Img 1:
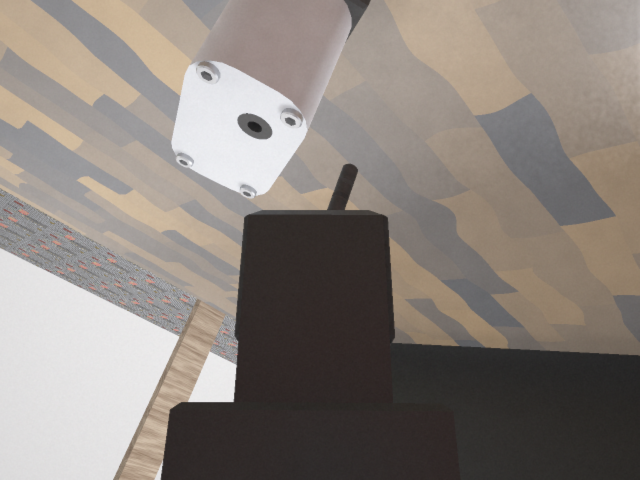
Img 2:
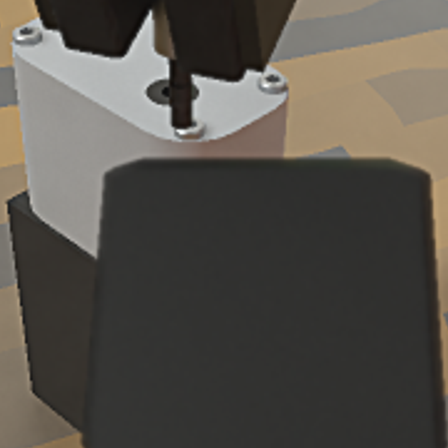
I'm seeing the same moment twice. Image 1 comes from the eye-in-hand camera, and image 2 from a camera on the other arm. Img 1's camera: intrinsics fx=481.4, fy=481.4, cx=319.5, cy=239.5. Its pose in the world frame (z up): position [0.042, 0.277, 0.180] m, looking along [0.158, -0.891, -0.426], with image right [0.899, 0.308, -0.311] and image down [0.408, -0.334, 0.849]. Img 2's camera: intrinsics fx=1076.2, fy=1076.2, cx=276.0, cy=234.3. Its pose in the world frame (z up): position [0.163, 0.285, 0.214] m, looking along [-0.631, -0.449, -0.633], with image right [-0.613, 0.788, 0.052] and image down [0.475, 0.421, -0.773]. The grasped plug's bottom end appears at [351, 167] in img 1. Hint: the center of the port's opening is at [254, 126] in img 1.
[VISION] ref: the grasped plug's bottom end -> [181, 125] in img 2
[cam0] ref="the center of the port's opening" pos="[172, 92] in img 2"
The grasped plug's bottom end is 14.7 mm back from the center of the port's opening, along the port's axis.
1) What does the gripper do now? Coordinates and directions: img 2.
Shift the grasped plug 1.5 mm left and 33.6 mm to the far side. Then push it straight in.
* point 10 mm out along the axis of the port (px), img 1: [240, 155]
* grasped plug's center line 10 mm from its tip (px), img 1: [337, 205]
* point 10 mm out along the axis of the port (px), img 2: [172, 45]
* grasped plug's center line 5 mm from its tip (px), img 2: [181, 98]
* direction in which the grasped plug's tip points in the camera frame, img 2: [-0.04, 0.78, 0.63]
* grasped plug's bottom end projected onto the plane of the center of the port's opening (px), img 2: [182, 200]
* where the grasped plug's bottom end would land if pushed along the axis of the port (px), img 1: [369, 117]
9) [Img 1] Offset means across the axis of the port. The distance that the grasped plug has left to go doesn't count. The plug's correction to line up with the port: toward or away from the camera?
Away
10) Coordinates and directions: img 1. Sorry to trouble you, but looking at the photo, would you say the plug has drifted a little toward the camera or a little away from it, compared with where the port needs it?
toward
